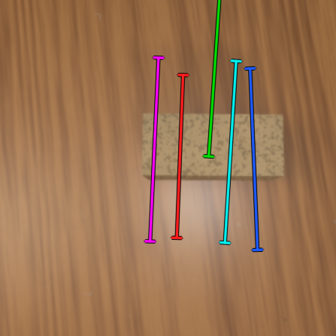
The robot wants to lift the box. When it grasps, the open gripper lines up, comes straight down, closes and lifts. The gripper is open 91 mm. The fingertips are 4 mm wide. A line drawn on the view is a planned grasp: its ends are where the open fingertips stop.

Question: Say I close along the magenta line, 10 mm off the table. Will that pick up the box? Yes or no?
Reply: Yes
